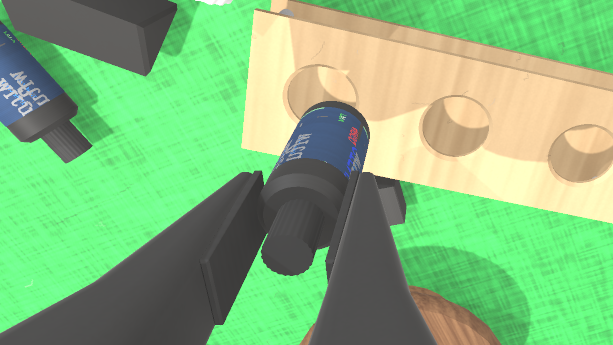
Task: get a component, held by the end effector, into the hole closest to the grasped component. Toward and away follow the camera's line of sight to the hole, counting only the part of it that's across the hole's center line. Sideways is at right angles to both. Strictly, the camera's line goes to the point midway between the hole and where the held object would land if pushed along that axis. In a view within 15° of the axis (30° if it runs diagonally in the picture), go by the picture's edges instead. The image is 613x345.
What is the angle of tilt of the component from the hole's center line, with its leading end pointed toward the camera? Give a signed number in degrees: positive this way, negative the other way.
0
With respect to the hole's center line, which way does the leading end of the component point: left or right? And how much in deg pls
0°
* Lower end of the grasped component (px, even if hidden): (335,130)
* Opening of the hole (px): (321,100)
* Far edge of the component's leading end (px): (325,152)
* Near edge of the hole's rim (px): (334,71)
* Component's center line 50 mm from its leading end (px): (292,241)
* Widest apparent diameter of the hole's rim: 70 px
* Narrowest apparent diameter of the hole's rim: 61 px
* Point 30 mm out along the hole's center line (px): (298,144)
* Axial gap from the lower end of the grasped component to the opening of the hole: 20.2 mm
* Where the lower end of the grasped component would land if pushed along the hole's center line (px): (346,102)
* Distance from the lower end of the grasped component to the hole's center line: 8.2 mm
